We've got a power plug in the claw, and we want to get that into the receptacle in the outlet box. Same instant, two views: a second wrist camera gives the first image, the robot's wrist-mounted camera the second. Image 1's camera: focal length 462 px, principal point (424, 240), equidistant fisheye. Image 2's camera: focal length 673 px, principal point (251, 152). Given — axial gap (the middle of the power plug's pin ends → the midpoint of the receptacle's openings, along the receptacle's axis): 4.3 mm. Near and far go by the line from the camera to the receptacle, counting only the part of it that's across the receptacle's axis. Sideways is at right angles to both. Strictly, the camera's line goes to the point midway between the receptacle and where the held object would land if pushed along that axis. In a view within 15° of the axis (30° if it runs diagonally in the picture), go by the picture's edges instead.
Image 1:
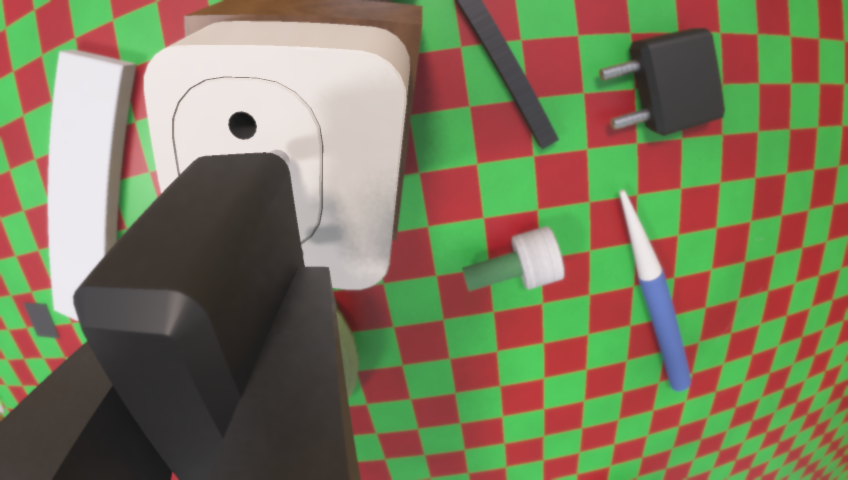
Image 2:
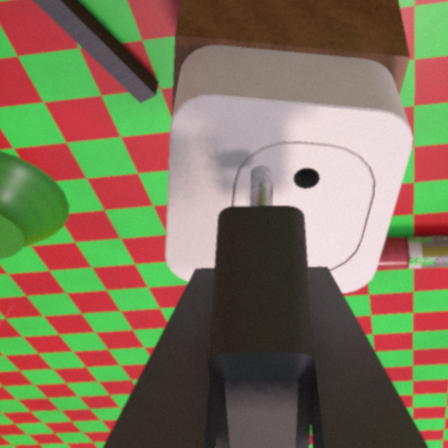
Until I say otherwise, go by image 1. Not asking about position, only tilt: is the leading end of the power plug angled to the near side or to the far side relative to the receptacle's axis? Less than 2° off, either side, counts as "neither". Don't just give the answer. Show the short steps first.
If it were straight, the power plug would be seen about 36° from end-on
It's seen about 32° from end-on
Its tail end leans 36 - 32 = 4° to the near side, so its leading end points to the far side
=> far side
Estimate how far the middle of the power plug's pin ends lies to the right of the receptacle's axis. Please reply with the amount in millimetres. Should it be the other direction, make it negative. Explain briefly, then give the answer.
Leading end at (286, 208), receptacle at (245, 172)
Gap along the axis ≈ 4.3 mm
Pushed straight in, it lands at (291, 196)
Its miss has a component of 51.5 px right
Scale that way ≈ 5.21 px/mm
Offset = 51.5 / 5.21 = 9.9 mm
=> 9.9
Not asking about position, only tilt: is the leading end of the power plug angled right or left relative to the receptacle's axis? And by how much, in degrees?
right, 2°
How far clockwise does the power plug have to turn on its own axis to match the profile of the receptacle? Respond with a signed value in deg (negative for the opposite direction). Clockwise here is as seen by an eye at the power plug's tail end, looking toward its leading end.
7
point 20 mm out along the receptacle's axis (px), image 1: (206, 235)
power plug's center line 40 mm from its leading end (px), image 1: (209, 375)
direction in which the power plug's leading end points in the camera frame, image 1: [-0.01, -0.53, 0.85]
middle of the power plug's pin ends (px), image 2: (262, 206)
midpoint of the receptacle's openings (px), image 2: (300, 213)
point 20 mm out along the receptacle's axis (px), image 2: (306, 280)
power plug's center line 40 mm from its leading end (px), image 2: (262, 380)
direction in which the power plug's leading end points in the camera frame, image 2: [0.01, -0.64, 0.77]
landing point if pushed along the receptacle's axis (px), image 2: (261, 193)
